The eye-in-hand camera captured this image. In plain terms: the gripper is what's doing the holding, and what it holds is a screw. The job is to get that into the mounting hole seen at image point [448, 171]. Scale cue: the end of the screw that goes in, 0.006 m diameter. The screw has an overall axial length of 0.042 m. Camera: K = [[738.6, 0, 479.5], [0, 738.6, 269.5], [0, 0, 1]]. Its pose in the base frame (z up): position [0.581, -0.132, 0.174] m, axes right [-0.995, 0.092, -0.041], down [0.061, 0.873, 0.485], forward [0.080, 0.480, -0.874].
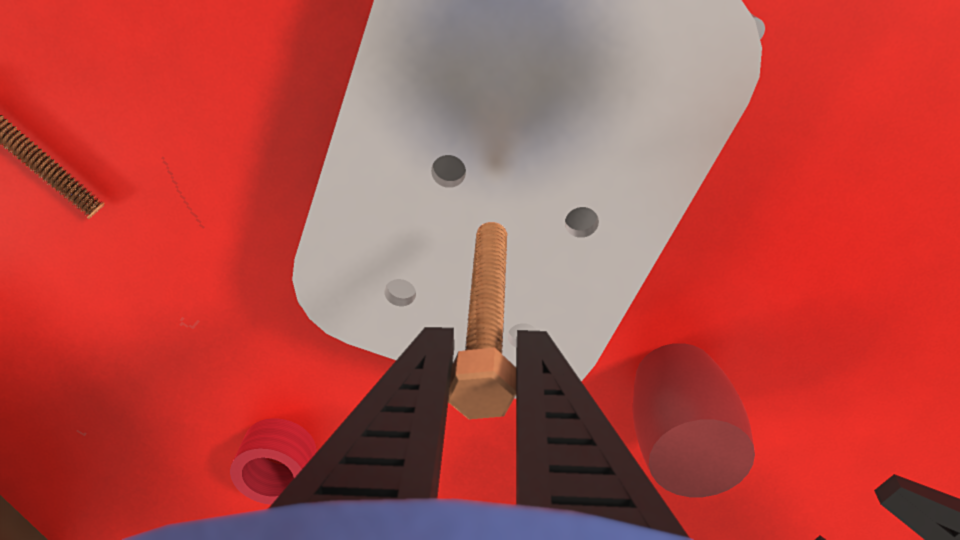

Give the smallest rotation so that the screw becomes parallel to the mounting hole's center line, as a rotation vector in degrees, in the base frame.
[8, -1, 0]
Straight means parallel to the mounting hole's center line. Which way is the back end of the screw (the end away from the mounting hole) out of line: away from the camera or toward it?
Away from the camera
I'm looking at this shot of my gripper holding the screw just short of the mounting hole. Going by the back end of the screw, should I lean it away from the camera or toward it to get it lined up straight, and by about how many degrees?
Toward the camera, 7.8°
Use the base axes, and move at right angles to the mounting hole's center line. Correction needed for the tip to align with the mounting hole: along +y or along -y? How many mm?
6.1 mm -y
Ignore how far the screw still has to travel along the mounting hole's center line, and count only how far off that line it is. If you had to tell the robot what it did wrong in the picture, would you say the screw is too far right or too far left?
I'd say it's too far right.
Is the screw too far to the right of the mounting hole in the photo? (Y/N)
Y
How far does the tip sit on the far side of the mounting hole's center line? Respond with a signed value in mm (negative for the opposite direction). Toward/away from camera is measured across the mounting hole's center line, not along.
+3.9
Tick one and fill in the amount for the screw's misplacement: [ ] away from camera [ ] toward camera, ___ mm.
Away from camera, 3.9 mm
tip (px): (491, 233)
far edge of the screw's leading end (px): (489, 246)
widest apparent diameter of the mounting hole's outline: 35 px
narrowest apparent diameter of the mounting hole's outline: 32 px
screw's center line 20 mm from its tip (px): (487, 300)
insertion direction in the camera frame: [0.04, -0.48, 0.87]
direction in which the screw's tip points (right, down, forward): [0.05, -0.60, 0.80]
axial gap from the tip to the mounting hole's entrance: 18.5 mm
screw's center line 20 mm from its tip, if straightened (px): (488, 287)
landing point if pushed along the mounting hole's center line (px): (494, 195)
